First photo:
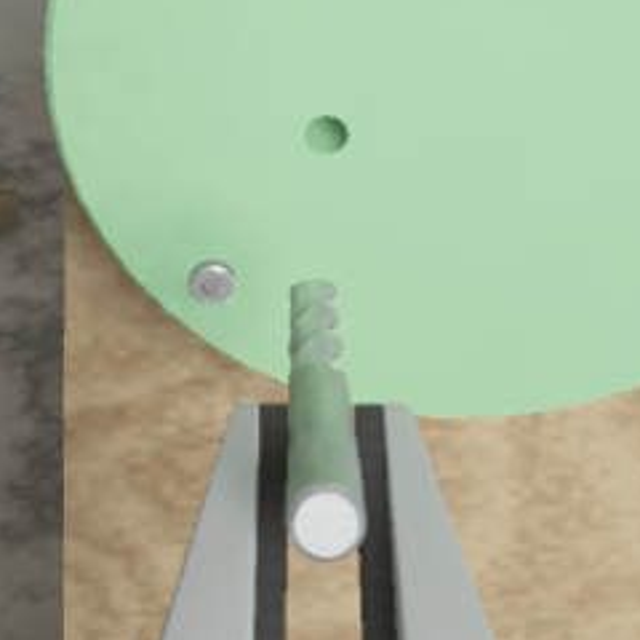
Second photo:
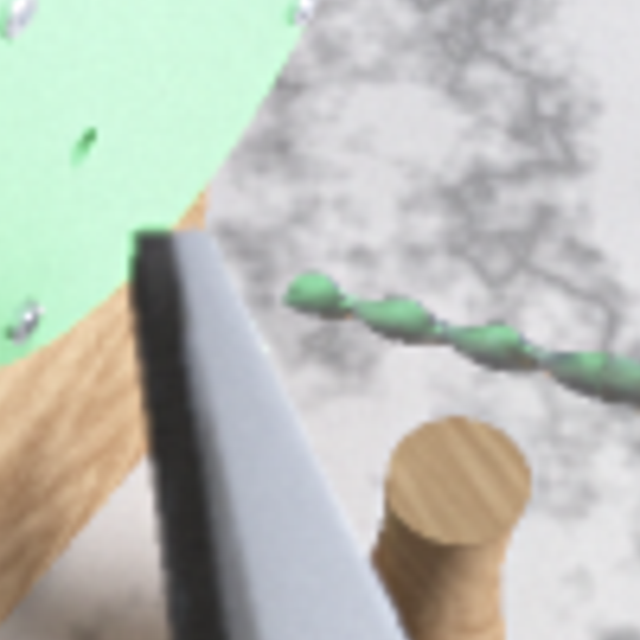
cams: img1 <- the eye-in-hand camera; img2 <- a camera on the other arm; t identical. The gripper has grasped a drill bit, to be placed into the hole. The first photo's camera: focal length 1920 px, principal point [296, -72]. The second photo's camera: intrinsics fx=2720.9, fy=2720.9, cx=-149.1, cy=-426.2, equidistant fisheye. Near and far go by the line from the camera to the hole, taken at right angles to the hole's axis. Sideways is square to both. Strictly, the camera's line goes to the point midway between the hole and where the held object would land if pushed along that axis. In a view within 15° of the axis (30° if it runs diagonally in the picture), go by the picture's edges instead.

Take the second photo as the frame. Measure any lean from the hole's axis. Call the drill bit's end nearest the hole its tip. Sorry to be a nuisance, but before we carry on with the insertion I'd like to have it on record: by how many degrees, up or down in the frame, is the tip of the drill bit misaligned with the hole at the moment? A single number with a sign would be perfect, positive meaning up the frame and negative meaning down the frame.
-11°
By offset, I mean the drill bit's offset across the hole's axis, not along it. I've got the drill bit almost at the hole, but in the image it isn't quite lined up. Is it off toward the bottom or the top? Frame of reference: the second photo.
bottom
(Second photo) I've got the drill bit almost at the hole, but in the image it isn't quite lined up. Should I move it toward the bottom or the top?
top
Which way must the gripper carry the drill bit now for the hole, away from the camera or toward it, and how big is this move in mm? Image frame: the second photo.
Away from the camera, 1 mm.
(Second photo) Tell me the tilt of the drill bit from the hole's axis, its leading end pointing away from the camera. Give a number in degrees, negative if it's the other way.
+23
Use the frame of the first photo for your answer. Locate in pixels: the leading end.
[313, 292]
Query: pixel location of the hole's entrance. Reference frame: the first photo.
[326, 135]
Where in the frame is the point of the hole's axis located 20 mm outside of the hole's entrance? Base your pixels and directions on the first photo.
[329, 238]
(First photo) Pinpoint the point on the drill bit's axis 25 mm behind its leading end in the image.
[316, 349]
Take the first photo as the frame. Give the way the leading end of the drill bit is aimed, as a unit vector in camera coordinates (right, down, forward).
[0.00, -0.01, 1.00]
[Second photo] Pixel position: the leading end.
[295, 289]
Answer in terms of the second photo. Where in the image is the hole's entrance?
[82, 148]
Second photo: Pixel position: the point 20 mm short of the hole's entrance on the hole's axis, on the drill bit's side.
[232, 236]
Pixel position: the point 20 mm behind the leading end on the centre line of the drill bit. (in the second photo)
[446, 332]
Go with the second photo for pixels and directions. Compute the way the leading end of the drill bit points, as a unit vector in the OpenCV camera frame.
[-0.66, -0.05, 0.75]
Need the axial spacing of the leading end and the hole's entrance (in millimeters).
29
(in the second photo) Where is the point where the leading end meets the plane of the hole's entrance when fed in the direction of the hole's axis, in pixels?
[73, 157]
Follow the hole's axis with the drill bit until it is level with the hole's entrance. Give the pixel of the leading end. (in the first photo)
[311, 133]
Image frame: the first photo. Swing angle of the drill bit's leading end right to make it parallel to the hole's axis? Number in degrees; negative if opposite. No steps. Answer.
+1
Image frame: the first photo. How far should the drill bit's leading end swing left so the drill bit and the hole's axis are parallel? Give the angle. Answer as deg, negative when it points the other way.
-1
